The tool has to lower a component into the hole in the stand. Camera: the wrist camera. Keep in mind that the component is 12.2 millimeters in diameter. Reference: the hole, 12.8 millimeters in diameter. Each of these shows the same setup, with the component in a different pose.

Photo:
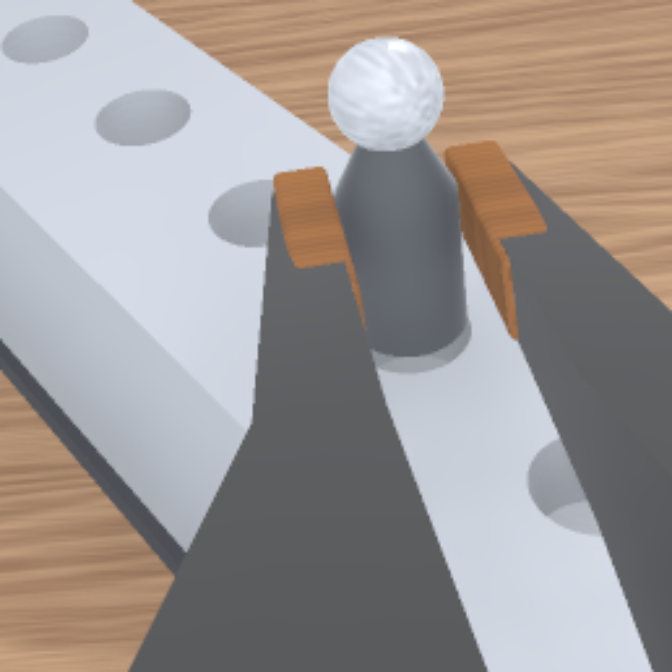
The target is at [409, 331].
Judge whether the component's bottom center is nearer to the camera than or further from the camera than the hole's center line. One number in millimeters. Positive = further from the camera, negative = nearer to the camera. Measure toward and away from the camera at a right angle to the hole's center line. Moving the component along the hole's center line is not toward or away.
0.0

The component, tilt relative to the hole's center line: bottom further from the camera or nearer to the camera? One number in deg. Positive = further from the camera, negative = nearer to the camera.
0

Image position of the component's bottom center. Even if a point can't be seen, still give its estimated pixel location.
[408, 320]

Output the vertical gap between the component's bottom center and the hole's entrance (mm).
1.5

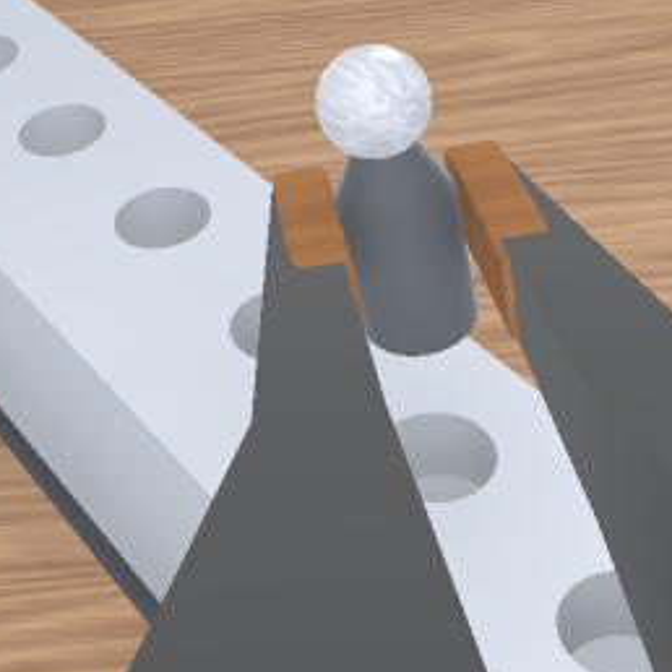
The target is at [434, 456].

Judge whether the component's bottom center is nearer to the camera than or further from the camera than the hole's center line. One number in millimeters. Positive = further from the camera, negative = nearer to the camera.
+8.3

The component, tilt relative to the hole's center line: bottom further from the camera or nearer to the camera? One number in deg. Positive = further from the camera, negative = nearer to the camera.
+2

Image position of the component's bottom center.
[419, 317]

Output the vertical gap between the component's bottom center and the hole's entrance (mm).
12.1

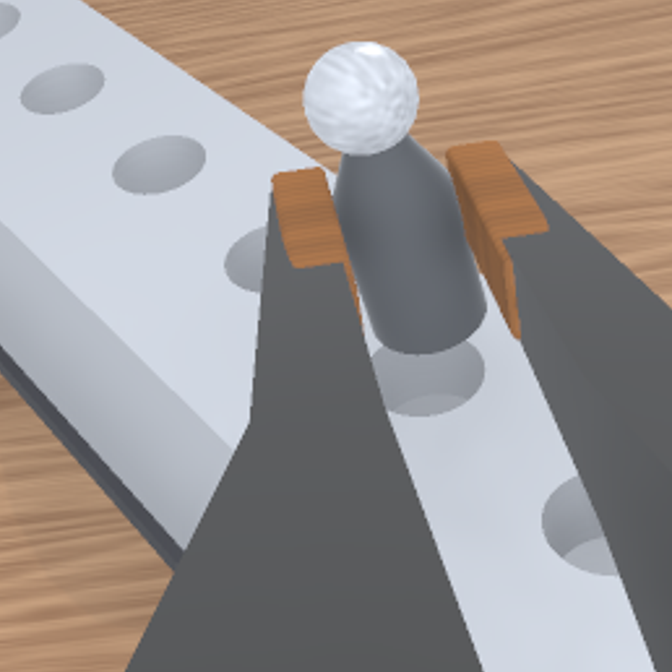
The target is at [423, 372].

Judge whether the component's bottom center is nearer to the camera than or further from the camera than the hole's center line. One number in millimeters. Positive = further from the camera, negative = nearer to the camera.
+1.2

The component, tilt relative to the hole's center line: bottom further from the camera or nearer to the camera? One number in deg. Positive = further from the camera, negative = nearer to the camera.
0

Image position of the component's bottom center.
[429, 316]

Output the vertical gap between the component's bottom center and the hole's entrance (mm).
6.6

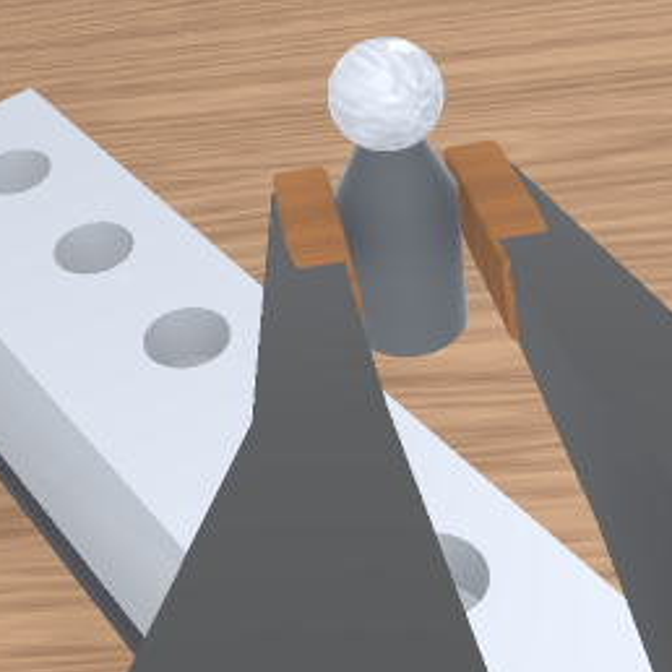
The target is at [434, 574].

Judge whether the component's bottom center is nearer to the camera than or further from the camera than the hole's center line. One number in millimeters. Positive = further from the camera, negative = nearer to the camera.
0.0

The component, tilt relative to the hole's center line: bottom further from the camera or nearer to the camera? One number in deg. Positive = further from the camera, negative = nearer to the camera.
0

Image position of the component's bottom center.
[408, 320]

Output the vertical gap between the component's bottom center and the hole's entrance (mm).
40.1

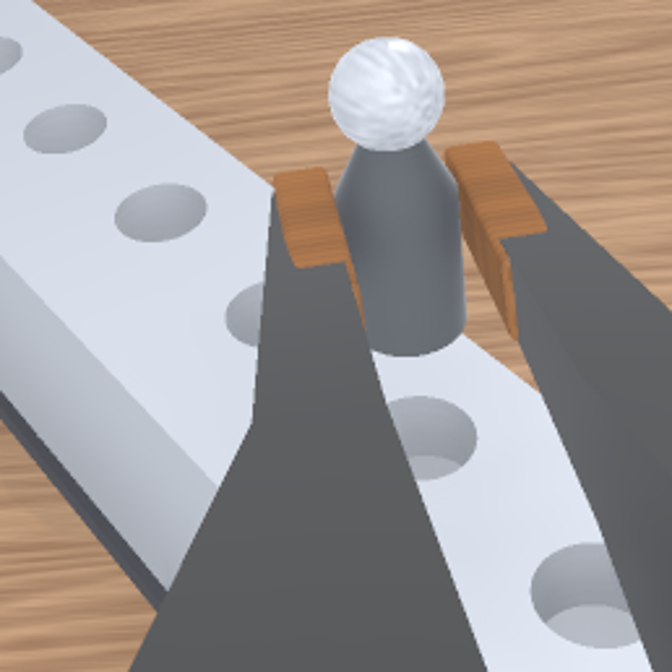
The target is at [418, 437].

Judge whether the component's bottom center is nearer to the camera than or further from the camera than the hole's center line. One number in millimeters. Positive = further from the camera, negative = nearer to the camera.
-0.3

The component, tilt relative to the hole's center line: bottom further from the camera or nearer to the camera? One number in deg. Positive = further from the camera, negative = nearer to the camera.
0

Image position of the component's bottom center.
[407, 320]

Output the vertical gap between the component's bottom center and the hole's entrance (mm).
17.6

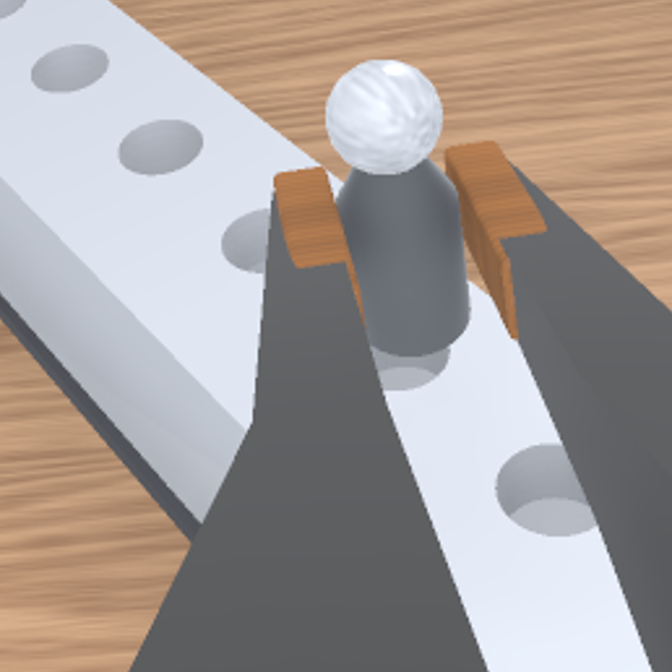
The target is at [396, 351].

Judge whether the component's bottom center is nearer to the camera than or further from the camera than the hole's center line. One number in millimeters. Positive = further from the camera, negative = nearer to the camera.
-16.7

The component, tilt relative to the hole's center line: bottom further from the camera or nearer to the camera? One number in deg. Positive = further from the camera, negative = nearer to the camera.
+4

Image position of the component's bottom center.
[412, 314]

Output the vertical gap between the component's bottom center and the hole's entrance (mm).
23.1
